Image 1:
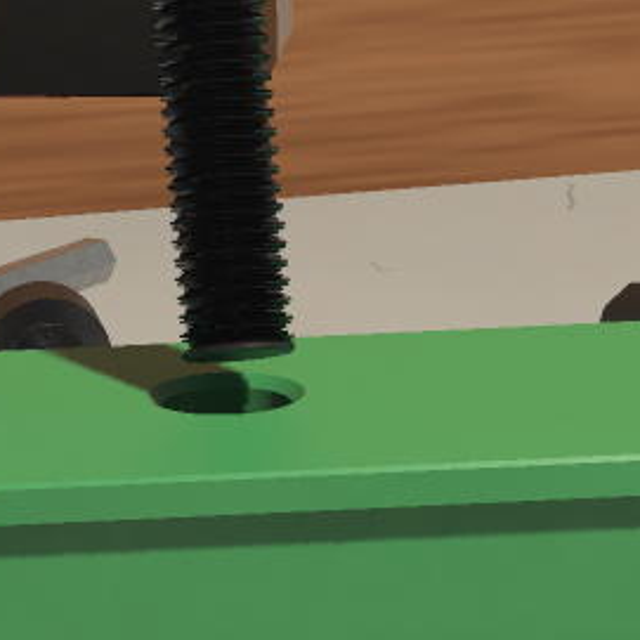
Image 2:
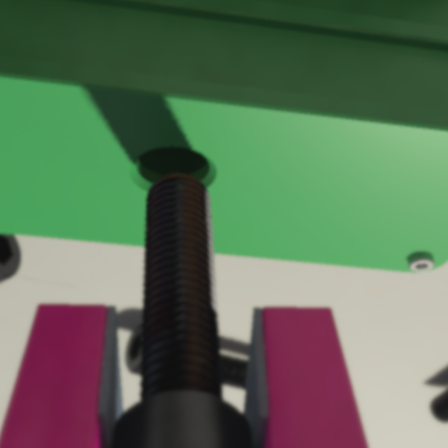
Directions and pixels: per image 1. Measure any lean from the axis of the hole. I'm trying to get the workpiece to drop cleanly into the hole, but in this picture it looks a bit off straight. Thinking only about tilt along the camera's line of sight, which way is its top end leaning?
Away from the camera
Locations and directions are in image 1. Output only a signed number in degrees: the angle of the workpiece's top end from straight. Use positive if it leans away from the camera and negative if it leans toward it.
20
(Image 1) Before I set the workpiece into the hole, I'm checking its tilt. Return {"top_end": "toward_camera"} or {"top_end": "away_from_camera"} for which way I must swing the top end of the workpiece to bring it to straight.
{"top_end": "toward_camera"}
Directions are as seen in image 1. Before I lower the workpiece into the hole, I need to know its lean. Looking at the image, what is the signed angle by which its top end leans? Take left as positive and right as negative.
4°
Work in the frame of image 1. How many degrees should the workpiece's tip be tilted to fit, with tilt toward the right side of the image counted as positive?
-4°
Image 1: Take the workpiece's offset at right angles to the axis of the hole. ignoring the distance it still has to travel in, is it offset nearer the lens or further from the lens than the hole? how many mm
nearer the lens, 1.3 mm
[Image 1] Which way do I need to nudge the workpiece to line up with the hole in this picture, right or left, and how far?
Left, 1.2 mm
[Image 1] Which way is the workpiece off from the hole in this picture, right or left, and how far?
Right, 1.2 mm
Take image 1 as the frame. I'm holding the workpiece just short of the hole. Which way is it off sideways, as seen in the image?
Right.
